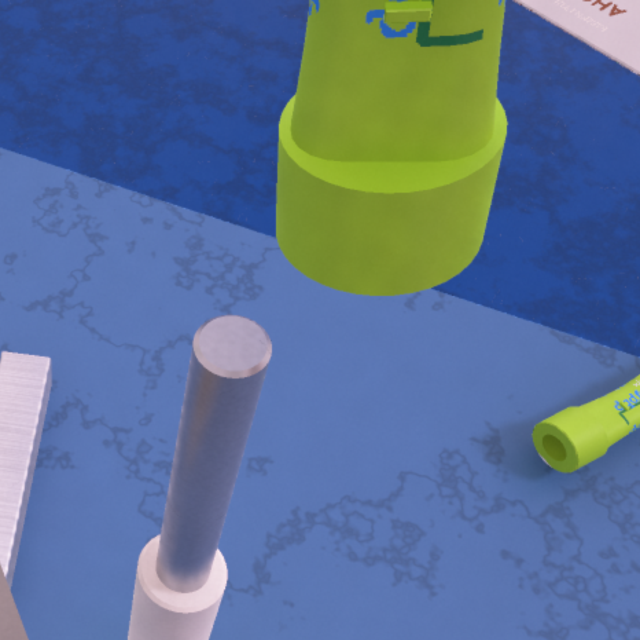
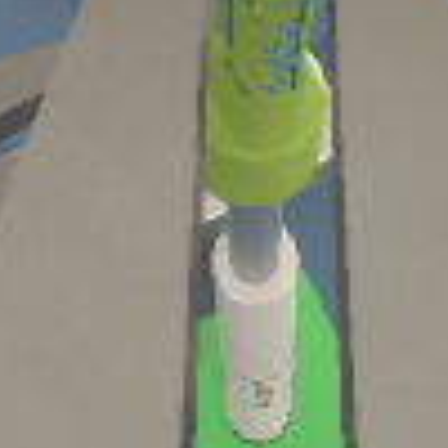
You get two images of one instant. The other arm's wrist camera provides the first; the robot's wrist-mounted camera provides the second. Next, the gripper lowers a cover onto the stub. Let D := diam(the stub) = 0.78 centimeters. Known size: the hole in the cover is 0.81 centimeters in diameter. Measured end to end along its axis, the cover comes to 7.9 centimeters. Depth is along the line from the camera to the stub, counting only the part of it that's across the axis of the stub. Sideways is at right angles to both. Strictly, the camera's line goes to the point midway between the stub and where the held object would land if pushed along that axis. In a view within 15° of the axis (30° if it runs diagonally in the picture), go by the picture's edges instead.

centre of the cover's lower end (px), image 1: [376, 229]
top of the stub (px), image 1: [233, 342]
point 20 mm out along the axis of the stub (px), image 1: [262, 209]
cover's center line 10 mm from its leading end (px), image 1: [389, 125]
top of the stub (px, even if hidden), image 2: [251, 128]
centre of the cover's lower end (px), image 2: [250, 141]
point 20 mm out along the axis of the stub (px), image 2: [250, 68]
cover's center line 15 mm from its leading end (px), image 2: [255, 67]
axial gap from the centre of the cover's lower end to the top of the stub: 23.7 mm
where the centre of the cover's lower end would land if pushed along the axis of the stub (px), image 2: [252, 207]
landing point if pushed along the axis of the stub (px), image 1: [318, 389]
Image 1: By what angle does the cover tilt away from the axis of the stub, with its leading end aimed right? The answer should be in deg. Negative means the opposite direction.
9
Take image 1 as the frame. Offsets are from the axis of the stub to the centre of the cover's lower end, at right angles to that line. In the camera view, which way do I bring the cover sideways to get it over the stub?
To the left
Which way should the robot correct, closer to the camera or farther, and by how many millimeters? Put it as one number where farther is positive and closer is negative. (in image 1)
+2.8 mm
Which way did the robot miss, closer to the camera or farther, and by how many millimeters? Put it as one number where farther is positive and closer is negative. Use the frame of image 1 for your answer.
-2.8 mm
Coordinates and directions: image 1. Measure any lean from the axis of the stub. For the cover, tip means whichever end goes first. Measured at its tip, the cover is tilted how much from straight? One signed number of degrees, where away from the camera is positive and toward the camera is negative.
-6°
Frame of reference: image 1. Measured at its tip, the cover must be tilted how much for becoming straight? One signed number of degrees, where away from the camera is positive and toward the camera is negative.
+6°
